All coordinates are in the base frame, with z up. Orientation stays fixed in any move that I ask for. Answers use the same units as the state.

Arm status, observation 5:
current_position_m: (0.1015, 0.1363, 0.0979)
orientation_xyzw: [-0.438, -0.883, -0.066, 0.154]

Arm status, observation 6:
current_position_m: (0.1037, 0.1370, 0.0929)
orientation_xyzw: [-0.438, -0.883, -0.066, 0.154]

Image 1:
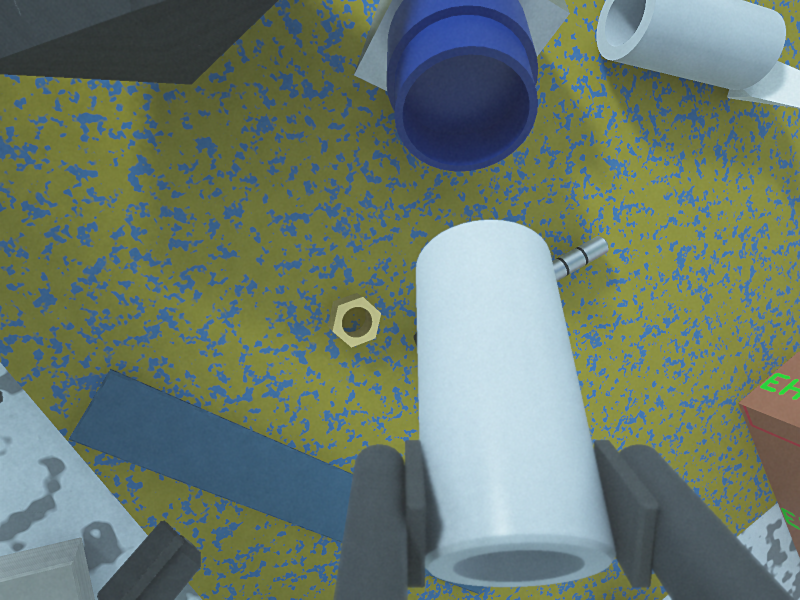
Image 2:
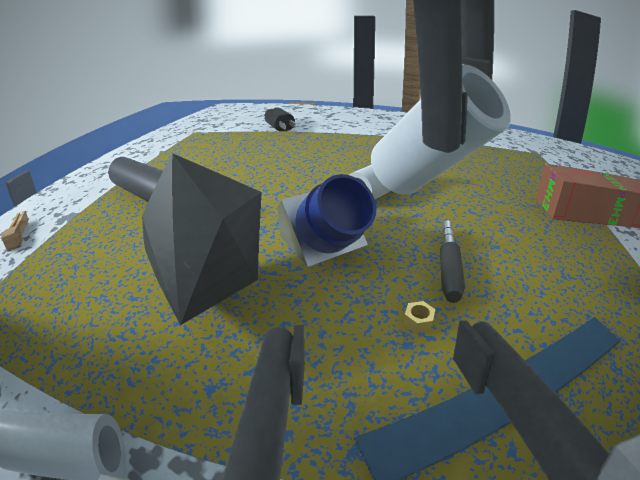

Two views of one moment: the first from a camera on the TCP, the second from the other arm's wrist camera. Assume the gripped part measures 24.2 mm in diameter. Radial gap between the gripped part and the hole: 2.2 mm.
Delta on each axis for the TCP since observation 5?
(0.0022, 0.0007, -0.0050)

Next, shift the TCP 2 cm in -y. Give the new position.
(0.1037, 0.1170, 0.0929)
